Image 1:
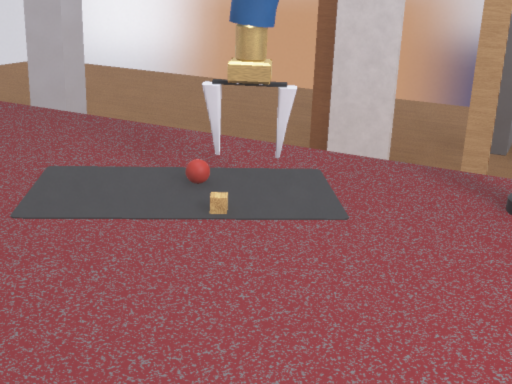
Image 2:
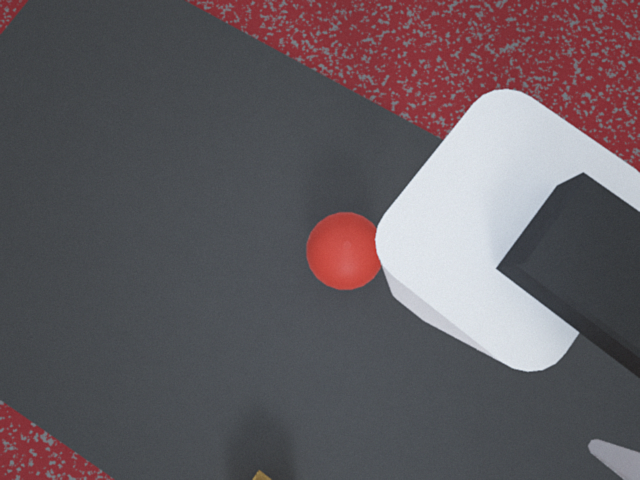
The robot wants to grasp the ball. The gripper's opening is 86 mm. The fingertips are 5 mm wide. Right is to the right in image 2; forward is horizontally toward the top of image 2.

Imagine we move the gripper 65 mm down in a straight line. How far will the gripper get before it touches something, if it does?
About 49 mm
